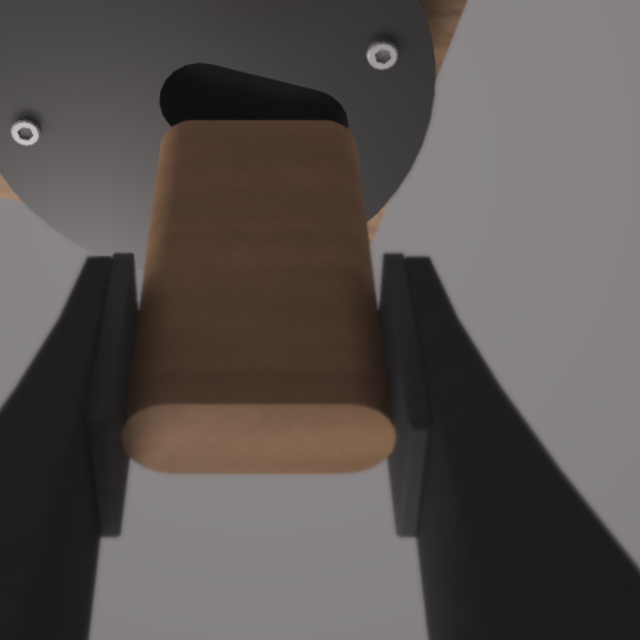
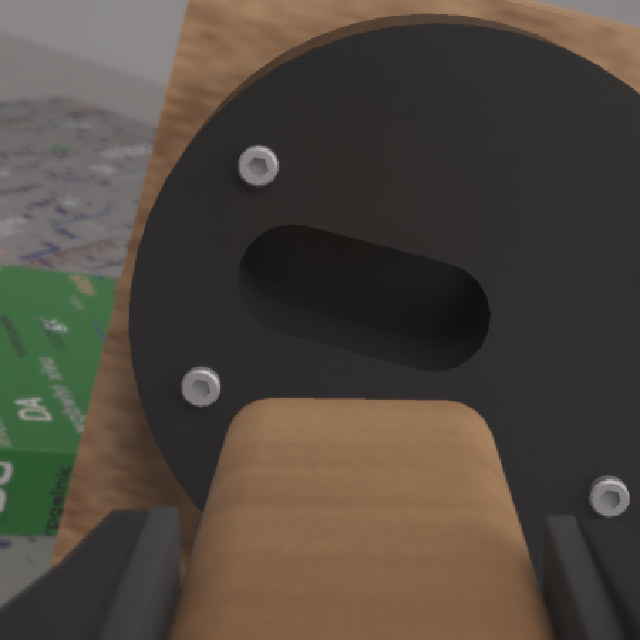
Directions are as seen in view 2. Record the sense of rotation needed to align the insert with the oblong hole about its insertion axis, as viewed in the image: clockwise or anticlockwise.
clockwise

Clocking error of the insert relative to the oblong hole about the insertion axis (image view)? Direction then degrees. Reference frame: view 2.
CCW 15 deg

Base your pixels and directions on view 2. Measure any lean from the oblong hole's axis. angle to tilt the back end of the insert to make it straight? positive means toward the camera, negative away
-3°

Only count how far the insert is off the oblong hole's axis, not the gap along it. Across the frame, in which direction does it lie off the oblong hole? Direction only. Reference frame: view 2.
left

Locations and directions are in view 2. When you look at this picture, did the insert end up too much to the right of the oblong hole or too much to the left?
left

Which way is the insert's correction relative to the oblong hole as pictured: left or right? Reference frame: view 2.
Right

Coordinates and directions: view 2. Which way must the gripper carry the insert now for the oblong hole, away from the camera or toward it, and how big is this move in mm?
Toward the camera, 8 mm.

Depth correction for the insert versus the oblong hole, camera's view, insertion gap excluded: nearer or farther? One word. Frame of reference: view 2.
nearer

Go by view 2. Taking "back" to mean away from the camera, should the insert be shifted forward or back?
forward
